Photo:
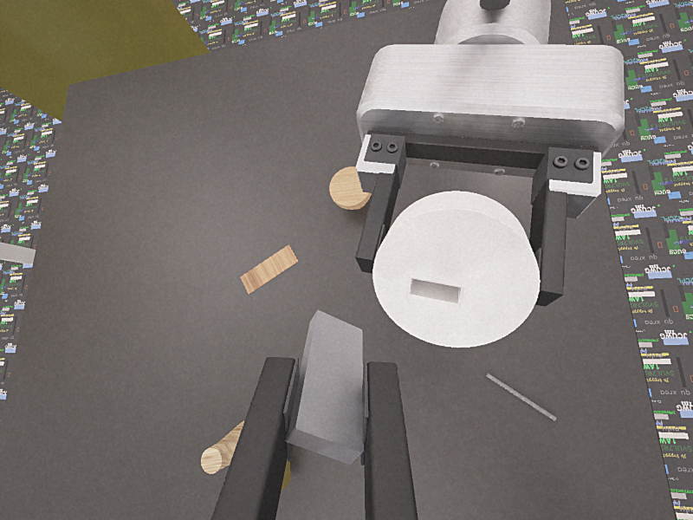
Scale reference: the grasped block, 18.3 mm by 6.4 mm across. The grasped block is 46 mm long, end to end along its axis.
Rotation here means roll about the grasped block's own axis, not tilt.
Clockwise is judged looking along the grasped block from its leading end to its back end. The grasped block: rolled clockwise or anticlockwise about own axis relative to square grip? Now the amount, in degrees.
26.5° anticlockwise

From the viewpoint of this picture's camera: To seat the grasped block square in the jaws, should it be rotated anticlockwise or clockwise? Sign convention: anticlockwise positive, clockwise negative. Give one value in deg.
26.5

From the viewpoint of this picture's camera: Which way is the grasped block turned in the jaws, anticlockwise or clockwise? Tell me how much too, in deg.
26.5° clockwise

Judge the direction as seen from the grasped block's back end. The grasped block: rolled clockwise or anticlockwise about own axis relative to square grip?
clockwise
